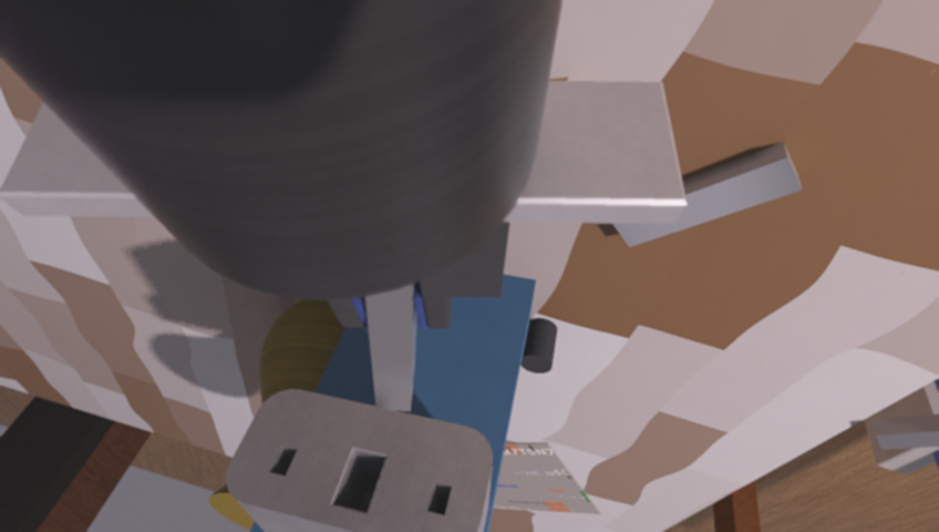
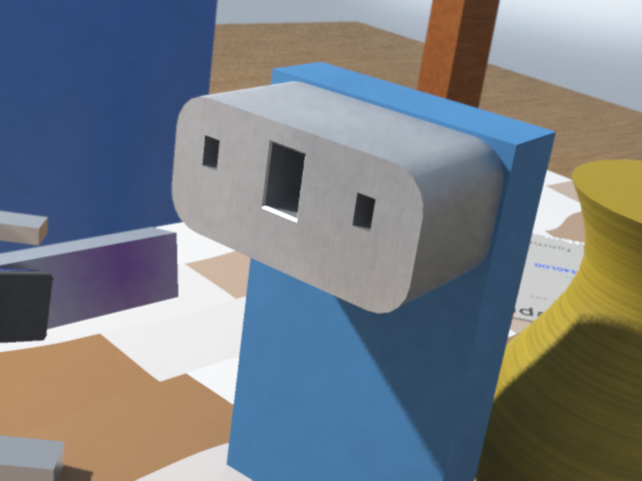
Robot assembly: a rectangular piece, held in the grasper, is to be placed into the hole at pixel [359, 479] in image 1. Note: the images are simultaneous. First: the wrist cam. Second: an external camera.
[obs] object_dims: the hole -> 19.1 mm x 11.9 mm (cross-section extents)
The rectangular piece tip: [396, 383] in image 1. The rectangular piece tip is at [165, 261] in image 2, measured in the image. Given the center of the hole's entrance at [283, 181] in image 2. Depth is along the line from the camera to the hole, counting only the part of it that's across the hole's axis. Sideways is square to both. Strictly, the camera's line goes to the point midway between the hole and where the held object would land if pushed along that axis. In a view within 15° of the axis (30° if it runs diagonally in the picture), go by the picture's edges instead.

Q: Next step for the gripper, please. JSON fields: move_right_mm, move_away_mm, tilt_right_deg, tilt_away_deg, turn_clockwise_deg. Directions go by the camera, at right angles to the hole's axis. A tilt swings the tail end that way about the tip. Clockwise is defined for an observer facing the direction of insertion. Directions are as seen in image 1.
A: {"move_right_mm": -18.9, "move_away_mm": -11.0, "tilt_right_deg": -3, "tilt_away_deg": 5, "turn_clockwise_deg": 12}
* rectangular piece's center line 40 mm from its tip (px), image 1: [394, 313]
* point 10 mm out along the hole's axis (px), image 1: [355, 467]
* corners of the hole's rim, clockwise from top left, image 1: [353, 448], [385, 456], [366, 512], [332, 503]
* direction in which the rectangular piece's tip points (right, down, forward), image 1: [-0.09, 0.62, 0.78]
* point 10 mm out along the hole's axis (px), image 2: [260, 187]
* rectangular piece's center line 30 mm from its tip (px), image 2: [68, 282]
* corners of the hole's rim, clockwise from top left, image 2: [271, 142], [304, 154], [295, 219], [263, 206]
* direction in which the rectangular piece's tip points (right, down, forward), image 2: [0.67, -0.15, 0.72]
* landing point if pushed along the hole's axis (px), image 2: [249, 233]
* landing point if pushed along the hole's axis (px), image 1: [405, 432]
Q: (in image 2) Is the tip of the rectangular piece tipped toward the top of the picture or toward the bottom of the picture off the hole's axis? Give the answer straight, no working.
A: down
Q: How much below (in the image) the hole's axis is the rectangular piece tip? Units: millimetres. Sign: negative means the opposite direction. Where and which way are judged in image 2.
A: 11.6
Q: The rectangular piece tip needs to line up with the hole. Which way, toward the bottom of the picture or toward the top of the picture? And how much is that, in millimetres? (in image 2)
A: up, 11.6 mm
